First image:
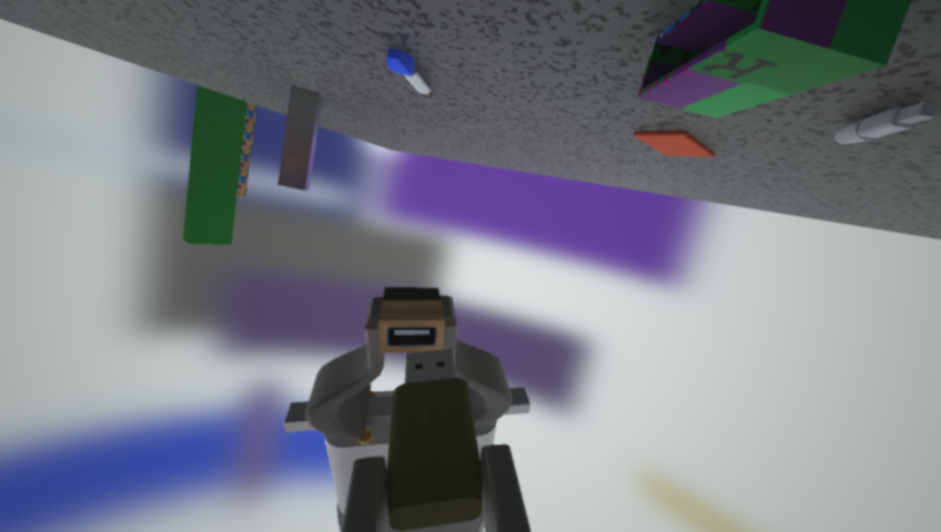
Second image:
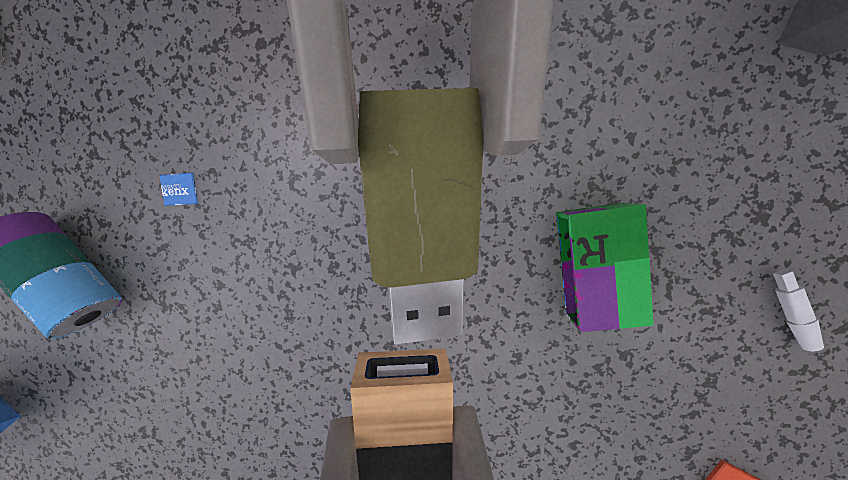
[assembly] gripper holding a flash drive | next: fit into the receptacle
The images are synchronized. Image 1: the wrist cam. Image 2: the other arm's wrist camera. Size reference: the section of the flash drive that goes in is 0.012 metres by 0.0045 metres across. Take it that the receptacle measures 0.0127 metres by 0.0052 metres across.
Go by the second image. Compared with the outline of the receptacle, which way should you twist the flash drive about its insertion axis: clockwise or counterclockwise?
Twist it clockwise.
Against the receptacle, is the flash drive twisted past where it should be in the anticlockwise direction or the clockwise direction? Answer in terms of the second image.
anticlockwise
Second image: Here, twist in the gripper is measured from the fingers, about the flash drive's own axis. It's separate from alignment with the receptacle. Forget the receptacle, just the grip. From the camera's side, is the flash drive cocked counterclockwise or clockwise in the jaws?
counterclockwise
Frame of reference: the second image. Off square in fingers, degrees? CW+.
-2°
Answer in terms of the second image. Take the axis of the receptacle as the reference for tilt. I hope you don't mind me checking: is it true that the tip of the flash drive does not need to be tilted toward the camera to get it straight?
No
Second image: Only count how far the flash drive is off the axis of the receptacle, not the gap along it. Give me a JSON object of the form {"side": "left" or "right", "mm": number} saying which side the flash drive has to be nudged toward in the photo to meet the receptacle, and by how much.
{"side": "left", "mm": 4.6}
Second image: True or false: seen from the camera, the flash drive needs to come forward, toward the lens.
False
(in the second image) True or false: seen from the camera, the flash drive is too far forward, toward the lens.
True
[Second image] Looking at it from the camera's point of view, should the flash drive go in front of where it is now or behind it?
behind
